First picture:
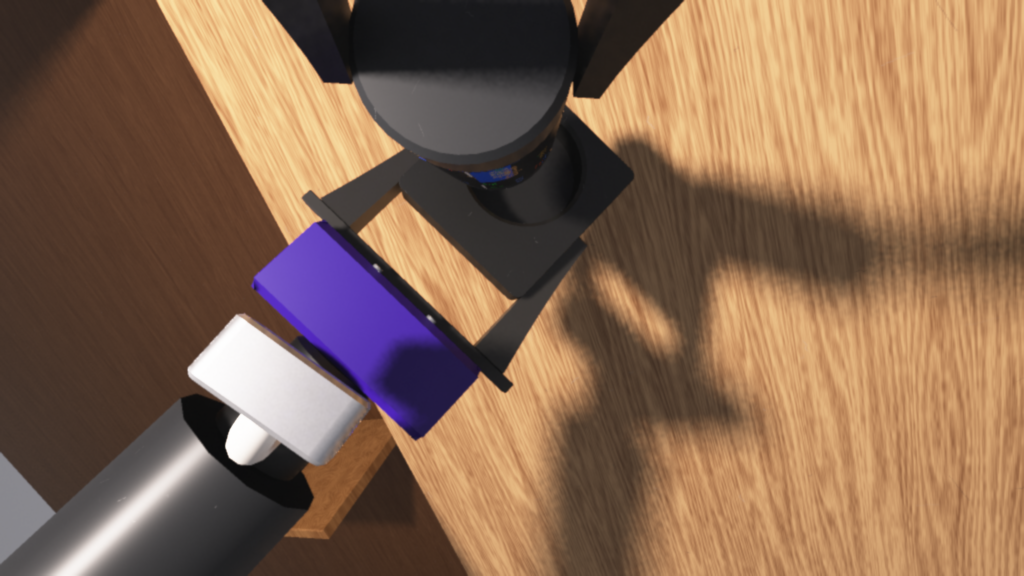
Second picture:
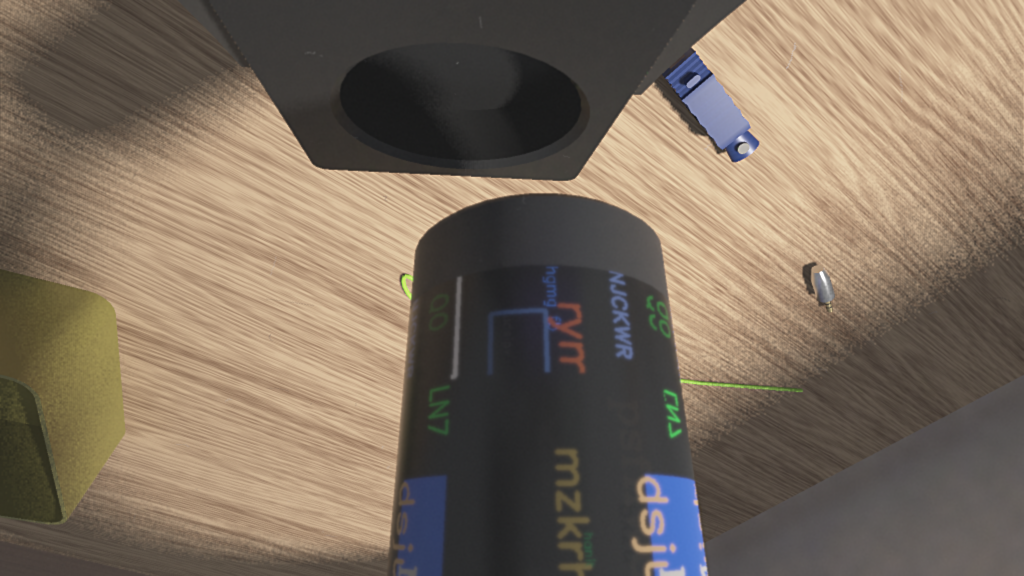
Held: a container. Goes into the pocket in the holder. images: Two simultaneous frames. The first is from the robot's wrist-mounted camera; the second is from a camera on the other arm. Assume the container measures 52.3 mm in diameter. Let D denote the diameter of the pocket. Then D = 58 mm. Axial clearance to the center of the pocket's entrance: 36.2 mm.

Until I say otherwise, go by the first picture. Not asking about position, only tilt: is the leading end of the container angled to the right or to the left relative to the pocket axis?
Right
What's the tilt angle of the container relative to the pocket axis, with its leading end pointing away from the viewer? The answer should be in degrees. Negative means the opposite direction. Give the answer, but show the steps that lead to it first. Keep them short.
Leading end at (492,126)
50 mm back along its center line: (482,98)
If it were straight, that would be at (507,65)
The difference has a component of 37.7 px toward the viewer
At about 2.95 px/mm, that's 37.7 / 2.95 = 12.8 mm
Its rear end leans asin(12.8 / 50) = 15° that way, so its leading end points away from the viewer
=> 15
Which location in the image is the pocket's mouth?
(525,164)
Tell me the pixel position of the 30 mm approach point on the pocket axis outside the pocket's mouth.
(536,141)
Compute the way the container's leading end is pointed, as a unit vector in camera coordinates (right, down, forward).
[0.03, -0.13, 0.99]
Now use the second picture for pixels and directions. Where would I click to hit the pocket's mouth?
(462,121)
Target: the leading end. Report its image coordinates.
(536,257)
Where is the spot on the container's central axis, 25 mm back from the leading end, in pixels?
(539,369)
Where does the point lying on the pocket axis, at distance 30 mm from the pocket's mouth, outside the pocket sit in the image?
(460,239)
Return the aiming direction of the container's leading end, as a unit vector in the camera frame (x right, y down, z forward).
[0.00, -0.91, 0.42]
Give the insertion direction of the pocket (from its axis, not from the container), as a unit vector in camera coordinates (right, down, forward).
[0.00, -0.99, 0.16]
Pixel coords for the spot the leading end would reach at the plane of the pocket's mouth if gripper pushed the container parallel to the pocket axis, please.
(536,102)
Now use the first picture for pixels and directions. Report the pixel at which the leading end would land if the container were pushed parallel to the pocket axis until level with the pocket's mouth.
(485,156)
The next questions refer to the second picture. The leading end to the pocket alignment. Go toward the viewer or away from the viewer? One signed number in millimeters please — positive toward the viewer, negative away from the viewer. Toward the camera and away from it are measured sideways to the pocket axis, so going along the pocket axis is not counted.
-9.6
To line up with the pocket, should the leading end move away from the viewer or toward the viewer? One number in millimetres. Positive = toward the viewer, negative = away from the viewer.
-9.6
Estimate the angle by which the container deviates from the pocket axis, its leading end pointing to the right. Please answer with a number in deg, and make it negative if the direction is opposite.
0
